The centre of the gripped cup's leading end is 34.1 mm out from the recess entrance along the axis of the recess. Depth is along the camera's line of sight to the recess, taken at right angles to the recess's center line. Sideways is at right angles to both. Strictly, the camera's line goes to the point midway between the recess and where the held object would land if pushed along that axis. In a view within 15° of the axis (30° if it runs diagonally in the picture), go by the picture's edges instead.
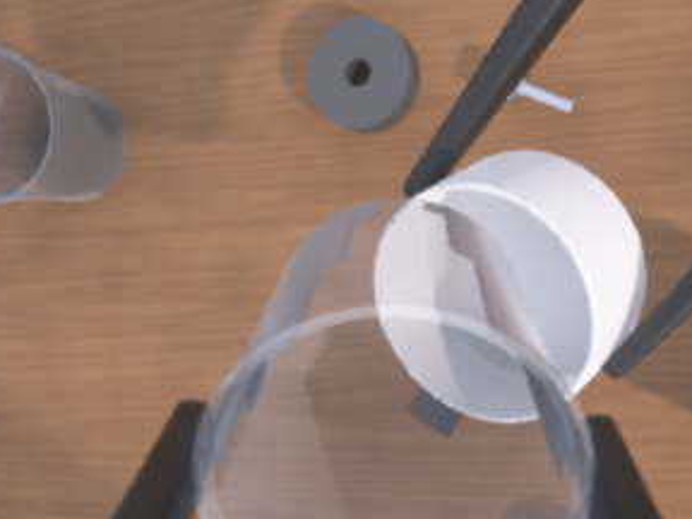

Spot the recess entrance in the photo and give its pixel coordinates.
[478, 309]
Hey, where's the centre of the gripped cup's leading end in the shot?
[399, 317]
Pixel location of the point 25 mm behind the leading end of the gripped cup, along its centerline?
[397, 382]
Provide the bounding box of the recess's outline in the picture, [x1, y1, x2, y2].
[377, 189, 592, 418]
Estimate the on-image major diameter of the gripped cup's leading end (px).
246
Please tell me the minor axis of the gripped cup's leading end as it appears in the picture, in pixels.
223
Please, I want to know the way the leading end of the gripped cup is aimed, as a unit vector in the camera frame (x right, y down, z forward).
[0.02, -0.51, 0.86]
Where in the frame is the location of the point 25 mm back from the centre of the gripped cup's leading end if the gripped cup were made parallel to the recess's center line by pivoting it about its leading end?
[317, 373]
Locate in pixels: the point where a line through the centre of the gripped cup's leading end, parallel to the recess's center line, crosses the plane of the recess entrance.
[488, 255]
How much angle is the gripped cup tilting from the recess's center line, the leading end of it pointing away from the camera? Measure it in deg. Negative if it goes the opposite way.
25
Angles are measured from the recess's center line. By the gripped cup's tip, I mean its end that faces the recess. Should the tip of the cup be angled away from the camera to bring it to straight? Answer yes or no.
no
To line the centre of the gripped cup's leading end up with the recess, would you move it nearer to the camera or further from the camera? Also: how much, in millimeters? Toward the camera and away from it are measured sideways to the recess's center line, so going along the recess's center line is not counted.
10.1 mm further
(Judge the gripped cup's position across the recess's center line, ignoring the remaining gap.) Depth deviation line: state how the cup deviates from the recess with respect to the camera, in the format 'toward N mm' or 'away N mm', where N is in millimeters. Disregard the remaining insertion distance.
toward 10.1 mm
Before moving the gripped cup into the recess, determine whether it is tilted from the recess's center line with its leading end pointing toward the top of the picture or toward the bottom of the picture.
Up
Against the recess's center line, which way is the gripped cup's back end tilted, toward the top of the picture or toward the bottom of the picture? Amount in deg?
21° down
